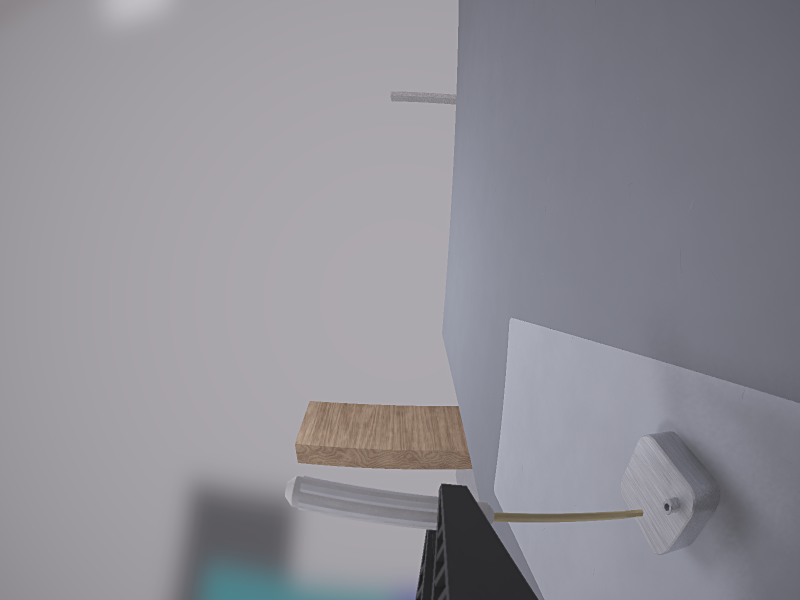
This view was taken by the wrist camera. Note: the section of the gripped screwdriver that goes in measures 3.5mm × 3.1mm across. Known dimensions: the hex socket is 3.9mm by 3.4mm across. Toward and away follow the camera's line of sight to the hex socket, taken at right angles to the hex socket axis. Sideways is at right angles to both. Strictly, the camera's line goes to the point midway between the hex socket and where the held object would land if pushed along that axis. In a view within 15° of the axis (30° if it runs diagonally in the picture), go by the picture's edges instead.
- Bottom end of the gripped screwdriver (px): (641, 513)
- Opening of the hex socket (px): (666, 507)
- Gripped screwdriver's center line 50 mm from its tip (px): (542, 517)
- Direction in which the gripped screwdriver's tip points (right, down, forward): [0.98, 0.19, 0.06]
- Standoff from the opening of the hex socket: 13.1 mm
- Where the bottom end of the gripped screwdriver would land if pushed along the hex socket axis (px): (664, 507)
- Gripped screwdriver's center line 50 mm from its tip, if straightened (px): (535, 531)

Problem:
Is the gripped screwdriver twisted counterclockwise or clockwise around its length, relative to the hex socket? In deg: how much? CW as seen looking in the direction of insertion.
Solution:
Can't tell exactly from this view: somewhere between 19 deg clockwise and 28 deg counterclockwise. A closer look or another angle would help.

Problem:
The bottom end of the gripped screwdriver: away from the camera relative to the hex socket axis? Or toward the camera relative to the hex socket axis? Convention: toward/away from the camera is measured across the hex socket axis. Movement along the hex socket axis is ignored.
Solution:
Away

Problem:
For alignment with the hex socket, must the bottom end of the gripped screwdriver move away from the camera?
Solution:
No

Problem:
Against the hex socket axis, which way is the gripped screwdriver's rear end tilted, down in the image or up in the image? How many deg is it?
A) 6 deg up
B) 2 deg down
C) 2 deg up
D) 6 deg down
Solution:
A

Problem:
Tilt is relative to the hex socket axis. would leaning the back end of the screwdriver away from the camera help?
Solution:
yes

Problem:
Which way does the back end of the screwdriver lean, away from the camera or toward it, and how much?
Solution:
Toward the camera, 7 degrees.
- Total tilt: 9 deg
